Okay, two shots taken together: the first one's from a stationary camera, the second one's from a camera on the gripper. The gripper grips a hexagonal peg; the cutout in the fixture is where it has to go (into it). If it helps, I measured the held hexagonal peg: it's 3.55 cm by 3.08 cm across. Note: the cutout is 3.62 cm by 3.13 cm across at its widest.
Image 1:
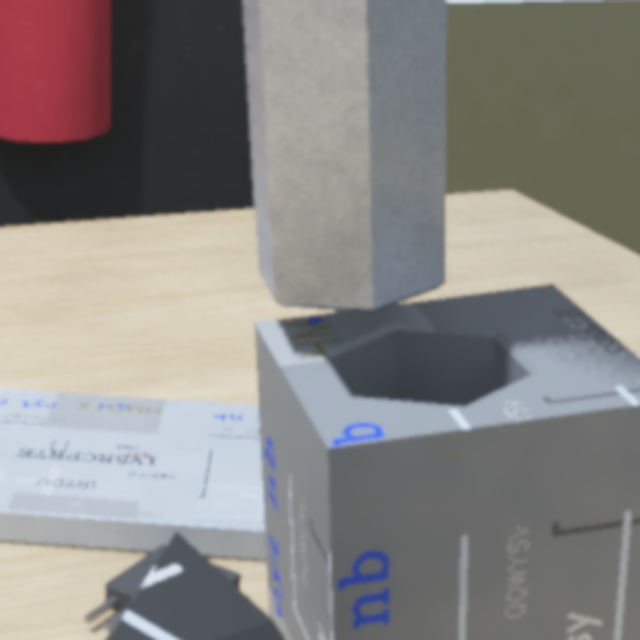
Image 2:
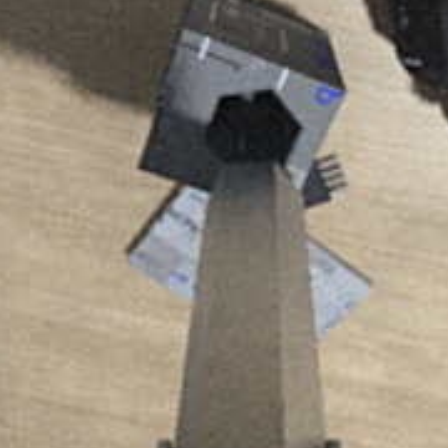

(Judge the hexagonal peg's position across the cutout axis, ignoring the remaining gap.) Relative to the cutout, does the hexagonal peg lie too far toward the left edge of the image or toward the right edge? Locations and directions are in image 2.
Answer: It lies too far toward the right edge.

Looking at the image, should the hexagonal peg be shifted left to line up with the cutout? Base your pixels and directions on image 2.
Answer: Yes

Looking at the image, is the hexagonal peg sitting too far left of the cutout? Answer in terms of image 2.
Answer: No

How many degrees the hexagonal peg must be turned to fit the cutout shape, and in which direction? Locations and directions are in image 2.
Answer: 3° counterclockwise

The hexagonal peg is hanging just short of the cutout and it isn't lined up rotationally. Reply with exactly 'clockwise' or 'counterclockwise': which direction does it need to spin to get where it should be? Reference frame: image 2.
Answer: counterclockwise

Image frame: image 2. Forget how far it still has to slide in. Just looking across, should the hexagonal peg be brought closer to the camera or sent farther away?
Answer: closer

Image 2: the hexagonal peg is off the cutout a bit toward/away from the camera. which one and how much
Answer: away, 21.0 mm

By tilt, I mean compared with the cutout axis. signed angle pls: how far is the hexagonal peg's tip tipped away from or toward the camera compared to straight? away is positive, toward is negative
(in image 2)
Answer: -2°

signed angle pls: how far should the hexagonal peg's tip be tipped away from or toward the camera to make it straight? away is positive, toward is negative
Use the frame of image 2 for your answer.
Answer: +2°

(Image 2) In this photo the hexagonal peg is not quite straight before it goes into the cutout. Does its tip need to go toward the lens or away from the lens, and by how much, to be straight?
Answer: Away from the lens, 2°
